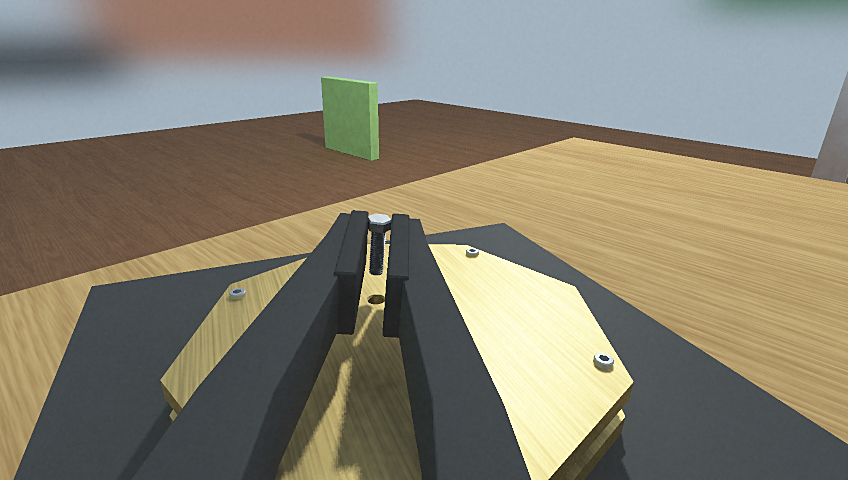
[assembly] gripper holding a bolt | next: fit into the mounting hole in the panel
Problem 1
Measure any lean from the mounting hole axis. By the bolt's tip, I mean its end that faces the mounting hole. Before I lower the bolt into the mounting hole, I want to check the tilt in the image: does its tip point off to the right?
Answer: No
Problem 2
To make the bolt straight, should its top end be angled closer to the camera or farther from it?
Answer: It should be angled farther from the camera.
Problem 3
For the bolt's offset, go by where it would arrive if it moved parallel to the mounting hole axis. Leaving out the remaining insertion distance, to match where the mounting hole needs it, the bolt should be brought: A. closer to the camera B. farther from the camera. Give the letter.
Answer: A
